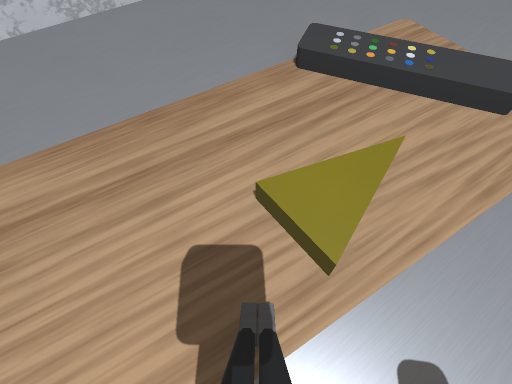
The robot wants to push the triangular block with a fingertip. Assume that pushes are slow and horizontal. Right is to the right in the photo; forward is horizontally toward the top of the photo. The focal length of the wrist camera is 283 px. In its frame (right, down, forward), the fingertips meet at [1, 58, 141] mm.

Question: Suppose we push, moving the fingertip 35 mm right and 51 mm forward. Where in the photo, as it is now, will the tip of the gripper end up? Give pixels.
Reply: [315, 218]

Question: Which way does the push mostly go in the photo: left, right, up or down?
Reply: up

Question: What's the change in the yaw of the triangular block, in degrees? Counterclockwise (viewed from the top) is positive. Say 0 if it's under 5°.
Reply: 0

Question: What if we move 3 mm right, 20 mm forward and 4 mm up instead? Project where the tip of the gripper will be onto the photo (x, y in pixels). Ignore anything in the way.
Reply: [262, 266]
